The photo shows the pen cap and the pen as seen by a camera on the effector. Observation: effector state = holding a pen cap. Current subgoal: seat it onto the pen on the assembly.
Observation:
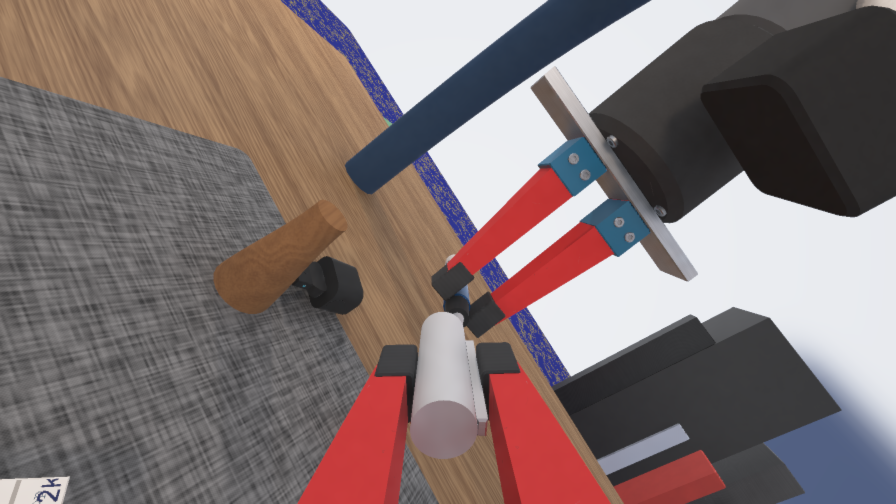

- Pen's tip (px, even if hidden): [457, 328]
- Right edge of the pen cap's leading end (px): [463, 331]
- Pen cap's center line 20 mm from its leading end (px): [442, 360]
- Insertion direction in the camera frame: [0.01, -0.23, 0.97]
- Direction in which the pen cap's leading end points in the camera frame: [-0.02, -0.23, 0.97]
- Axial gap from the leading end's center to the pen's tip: 14.1 mm
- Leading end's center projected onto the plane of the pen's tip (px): [443, 315]
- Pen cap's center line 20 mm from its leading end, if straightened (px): [441, 361]
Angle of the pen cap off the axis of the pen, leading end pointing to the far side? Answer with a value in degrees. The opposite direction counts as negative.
0
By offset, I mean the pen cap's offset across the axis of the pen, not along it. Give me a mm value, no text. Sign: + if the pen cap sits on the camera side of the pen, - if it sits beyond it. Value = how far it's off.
5.2
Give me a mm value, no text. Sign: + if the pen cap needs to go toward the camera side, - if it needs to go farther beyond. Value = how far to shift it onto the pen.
-5.2
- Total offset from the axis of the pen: 7.6 mm
